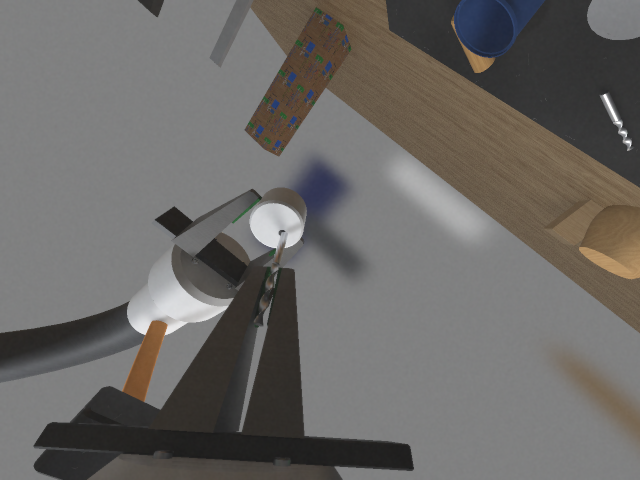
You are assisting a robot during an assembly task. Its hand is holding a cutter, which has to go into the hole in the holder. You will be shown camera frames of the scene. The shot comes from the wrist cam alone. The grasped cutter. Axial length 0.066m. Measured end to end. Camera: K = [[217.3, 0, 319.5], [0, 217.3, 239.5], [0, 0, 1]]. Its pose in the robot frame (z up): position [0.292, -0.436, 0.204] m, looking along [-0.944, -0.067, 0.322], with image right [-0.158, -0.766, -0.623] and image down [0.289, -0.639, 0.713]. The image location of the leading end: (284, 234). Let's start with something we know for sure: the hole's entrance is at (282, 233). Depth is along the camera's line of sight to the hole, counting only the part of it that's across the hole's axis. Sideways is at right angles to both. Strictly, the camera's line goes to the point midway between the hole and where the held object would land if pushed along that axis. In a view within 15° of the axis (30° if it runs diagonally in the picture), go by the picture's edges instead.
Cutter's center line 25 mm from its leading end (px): (277, 259)
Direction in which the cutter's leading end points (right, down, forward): [0.05, -0.62, 0.78]
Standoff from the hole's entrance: 2.1 mm
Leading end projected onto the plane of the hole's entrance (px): (285, 232)
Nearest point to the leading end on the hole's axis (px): (281, 234)
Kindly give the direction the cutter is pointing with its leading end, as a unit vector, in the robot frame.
[-0.93, 0.31, -0.22]
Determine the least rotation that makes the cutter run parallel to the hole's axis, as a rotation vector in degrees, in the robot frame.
[1, 6, 3]
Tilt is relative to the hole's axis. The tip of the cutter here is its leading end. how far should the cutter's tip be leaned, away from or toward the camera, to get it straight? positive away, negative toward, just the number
+7°
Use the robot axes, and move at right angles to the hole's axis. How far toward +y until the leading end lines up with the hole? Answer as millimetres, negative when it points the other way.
+1.3
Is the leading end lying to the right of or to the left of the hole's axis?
Right
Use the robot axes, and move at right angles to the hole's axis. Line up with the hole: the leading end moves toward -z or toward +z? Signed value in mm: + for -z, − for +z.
-1.6
